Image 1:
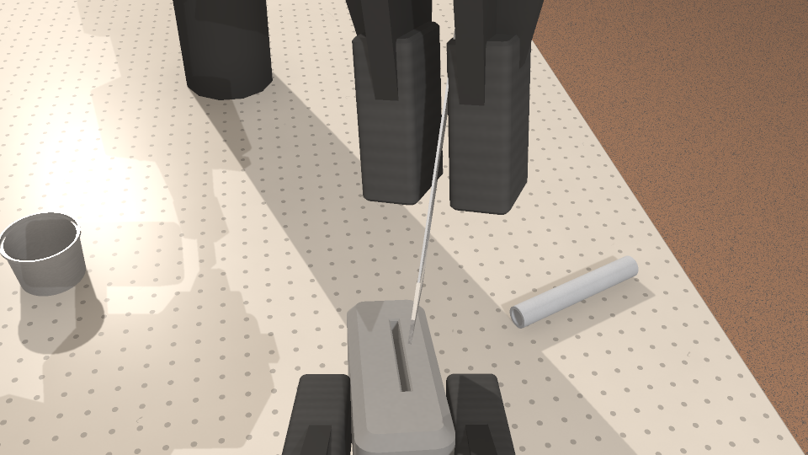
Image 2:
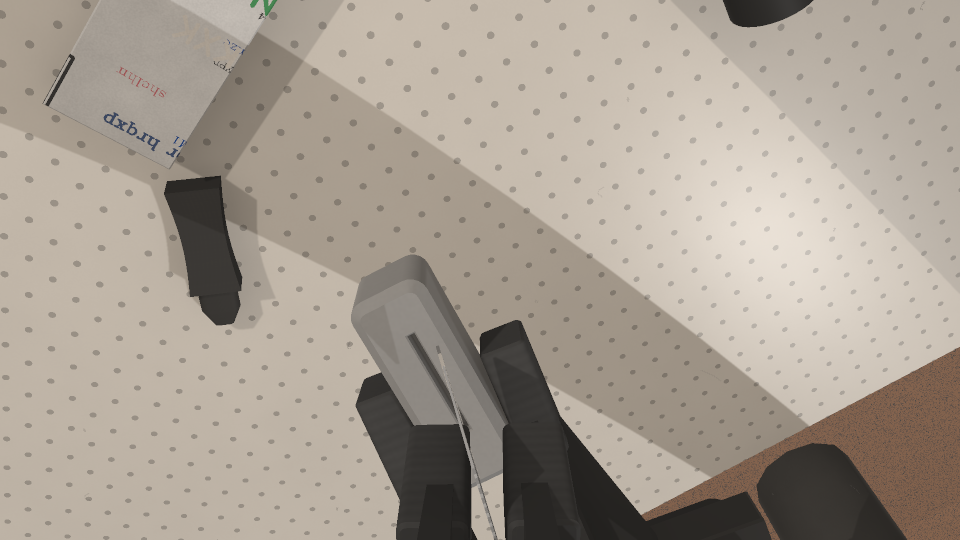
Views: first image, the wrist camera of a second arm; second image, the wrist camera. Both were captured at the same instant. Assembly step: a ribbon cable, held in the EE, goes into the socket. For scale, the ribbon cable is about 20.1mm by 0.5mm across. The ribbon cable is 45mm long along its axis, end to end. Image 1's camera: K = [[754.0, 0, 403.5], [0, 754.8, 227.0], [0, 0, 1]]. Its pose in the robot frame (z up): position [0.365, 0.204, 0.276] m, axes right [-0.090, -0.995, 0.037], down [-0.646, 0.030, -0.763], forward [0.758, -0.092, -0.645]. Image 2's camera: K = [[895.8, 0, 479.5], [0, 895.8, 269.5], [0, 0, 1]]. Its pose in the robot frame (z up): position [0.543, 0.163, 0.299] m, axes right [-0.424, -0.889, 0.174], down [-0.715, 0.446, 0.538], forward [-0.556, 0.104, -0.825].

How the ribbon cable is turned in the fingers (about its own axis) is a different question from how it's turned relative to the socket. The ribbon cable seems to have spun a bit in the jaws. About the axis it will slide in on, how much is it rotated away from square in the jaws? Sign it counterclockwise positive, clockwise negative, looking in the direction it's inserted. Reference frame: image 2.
15°

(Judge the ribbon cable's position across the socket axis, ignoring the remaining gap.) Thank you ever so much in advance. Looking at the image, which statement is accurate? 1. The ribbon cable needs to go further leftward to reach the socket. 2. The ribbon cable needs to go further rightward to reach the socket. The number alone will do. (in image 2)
1

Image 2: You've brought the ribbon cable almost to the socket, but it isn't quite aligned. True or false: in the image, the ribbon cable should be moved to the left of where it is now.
True

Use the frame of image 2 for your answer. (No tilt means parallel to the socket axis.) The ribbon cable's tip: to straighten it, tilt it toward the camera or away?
Toward, by 5°.

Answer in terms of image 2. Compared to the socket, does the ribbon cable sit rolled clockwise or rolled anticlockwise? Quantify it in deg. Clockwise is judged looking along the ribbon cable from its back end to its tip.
Clockwise, 12°

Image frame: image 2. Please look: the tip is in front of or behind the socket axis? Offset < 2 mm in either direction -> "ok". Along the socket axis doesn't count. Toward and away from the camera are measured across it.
ok

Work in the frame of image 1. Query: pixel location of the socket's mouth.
x=399, y=352

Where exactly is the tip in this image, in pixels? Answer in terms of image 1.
x=415, y=313

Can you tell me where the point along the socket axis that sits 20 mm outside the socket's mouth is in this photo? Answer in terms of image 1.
x=400, y=241

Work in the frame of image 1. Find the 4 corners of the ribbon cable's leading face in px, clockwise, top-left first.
x=419, y=287, x=422, y=287, x=411, y=343, x=407, y=342

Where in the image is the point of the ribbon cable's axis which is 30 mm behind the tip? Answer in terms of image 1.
x=442, y=130

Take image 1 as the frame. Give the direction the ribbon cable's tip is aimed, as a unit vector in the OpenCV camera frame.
[-0.13, 0.93, 0.36]

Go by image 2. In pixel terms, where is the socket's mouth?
x=439, y=384

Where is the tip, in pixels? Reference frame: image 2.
x=454, y=400

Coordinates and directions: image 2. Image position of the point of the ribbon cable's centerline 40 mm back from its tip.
x=489, y=520

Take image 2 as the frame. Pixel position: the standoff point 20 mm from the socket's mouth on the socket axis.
x=440, y=440

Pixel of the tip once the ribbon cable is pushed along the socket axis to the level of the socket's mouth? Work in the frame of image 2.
x=453, y=381

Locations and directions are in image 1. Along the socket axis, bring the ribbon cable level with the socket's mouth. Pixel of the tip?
x=414, y=353
